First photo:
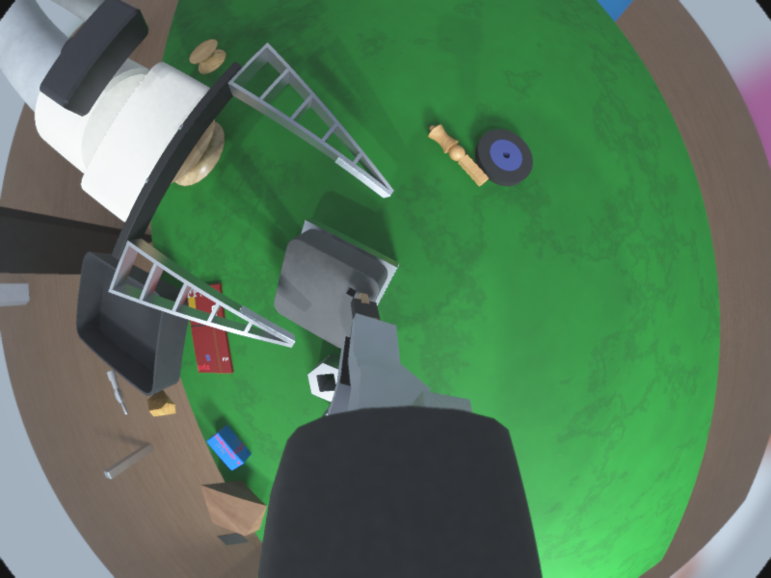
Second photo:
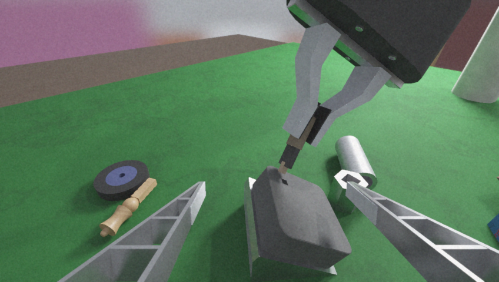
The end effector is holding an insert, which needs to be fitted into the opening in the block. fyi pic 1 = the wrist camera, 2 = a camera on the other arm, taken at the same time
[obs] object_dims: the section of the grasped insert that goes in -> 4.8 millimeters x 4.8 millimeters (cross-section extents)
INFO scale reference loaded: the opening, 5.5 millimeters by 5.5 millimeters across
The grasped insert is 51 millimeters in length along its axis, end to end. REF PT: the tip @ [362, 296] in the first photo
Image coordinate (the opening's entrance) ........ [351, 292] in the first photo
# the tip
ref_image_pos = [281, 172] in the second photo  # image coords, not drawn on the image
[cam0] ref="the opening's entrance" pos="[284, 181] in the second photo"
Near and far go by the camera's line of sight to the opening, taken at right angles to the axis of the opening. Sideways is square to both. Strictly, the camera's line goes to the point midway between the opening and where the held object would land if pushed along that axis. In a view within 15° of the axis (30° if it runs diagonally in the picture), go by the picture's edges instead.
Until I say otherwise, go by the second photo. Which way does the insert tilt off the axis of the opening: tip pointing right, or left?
Right

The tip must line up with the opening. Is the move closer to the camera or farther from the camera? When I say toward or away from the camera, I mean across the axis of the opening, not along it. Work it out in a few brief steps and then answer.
The second photo: tip at [281, 172], opening at [284, 181]
The first photo: tip at [362, 296], opening at [351, 292]
Let g be the gap along the axis, d the offset away from the second photo's camera, and s the offset to the right in the second photo
s ≈ -6.7 mm
In the second photo it looks 3.7 mm out along the axis: 0.88 g + 0.48 d + 0.01 s = 3.7
In the first photo it looks 6.8 mm across the axis (right is positive): 0.89 d - 0.46 s = 6.8
Solving: g = 2.0 mm, d = 4.2 mm
Answer: Closer

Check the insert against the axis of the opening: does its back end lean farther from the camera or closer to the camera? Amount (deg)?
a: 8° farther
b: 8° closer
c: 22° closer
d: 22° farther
d

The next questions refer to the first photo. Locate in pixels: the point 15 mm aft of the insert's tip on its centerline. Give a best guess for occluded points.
[365, 313]

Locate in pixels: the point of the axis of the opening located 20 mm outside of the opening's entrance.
[338, 309]

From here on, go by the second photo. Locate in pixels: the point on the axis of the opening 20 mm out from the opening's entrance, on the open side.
[300, 164]

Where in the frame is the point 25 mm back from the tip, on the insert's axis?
[294, 144]

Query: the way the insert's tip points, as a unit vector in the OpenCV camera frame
[-0.42, 0.91, 0.03]

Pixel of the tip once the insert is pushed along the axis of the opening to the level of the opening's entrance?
[280, 174]

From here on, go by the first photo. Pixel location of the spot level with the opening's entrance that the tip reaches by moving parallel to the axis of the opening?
[363, 294]
